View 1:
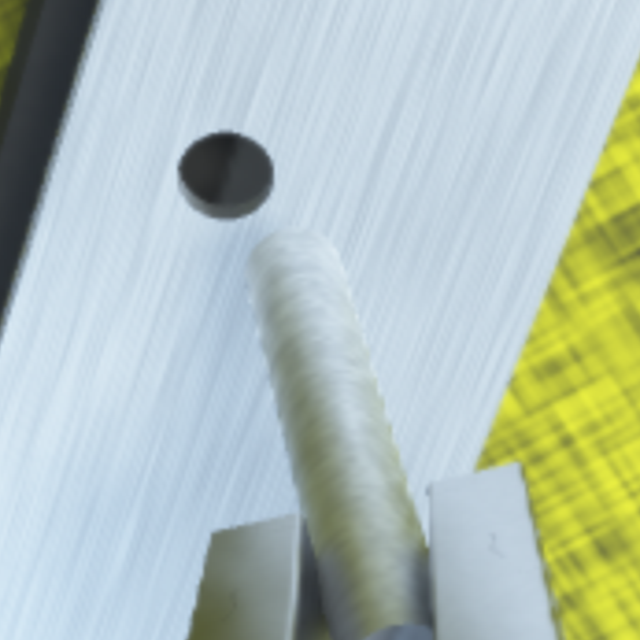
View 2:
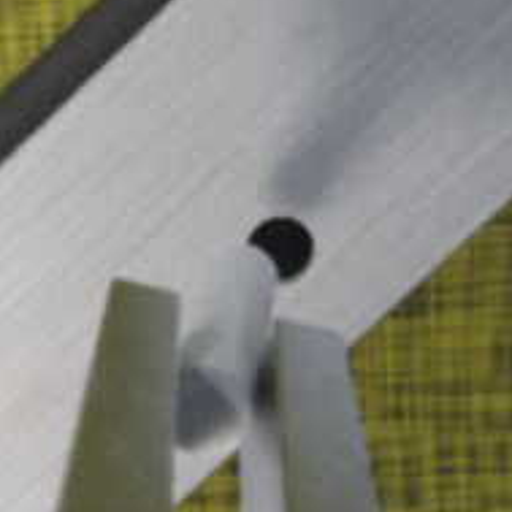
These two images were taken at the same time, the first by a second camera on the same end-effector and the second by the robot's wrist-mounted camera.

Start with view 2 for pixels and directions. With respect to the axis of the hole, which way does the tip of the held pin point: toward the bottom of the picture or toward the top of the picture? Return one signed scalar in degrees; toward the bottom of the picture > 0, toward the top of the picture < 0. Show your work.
Tip at (242, 279)
50 mm back along its center line: (208, 398)
If it were straight, that would be at (275, 412)
The difference has a component of 13.6 px toward the top of the picture
At about 12.29 px/mm, that's 13.6 / 12.29 = 1.1 mm
Its back end leans asin(1.1 / 50) = 1° that way, so its tip points toward the bottom of the picture
Answer: 1
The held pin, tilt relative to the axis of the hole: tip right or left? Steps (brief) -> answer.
Tip at (242, 279)
50 mm back along its center line: (208, 398)
If it were straight, that would be at (275, 412)
The difference has a component of 66.9 px left
At about 12.71 px/mm, that's 66.9 / 12.71 = 5.3 mm
Its back end leans asin(5.3 / 50) = 6° that way, so its tip points right
Answer: Right
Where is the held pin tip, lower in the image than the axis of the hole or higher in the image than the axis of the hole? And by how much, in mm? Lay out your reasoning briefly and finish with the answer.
Tip at (242, 279), hole at (280, 250)
Gap along the axis ≈ 19.5 mm
Pushed straight in, it lands at (232, 241)
Its miss has a component of 9.2 px toward the top of the picture
Scale that way ≈ 9.14 px/mm
Offset = 9.2 / 9.14 = 1.0 mm
Answer: Higher, 1.0 mm
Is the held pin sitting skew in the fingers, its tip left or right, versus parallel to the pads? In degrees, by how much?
Right, 6°
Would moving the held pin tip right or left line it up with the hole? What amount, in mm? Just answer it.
Right, 5.2 mm
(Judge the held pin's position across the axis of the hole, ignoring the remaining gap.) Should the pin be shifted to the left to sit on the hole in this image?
No
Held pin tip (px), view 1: (293, 272)
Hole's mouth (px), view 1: (225, 176)
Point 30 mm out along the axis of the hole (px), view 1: (223, 363)
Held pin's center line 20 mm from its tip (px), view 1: (328, 400)
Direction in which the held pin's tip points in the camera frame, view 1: [-0.13, -0.49, 0.86]
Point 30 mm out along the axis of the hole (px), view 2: (302, 312)
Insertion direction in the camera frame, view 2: [-0.02, -0.23, 0.97]
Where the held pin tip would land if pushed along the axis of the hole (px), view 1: (290, 156)
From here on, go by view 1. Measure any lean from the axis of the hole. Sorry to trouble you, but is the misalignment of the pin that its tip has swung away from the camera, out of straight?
Yes
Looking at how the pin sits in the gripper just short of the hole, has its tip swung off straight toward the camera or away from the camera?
Its tip has swung 2° away from the camera.
